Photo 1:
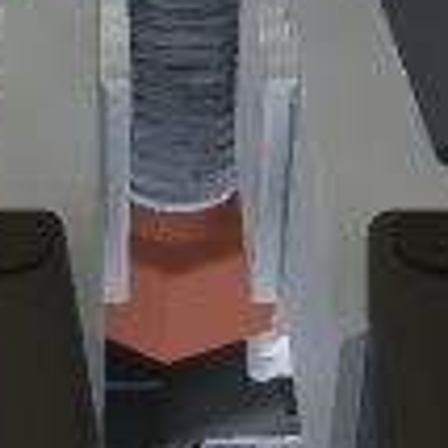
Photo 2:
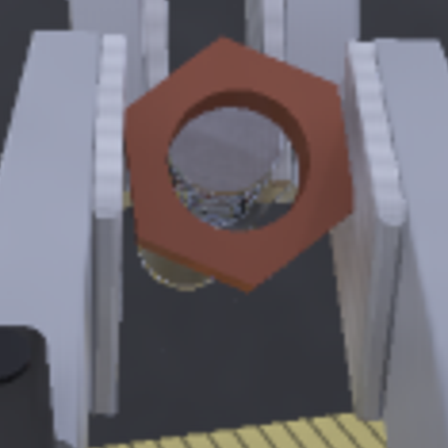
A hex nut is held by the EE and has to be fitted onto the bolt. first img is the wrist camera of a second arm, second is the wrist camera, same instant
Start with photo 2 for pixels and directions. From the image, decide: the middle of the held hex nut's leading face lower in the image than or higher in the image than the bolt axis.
Lower
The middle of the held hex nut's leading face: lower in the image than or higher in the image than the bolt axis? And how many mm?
Lower, 3.7 mm
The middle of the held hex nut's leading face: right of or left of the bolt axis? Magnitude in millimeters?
Right, 0.3 mm
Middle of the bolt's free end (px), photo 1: x=176, y=174
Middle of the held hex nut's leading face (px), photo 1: x=173, y=200
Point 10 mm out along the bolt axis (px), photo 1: x=172, y=278
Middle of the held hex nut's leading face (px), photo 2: x=231, y=174
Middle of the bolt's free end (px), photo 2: x=224, y=136
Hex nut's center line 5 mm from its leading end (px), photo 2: x=235, y=165
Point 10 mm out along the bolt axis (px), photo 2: x=231, y=117
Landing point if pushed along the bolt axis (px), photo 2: x=228, y=182
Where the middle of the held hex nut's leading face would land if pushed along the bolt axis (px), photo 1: x=175, y=144
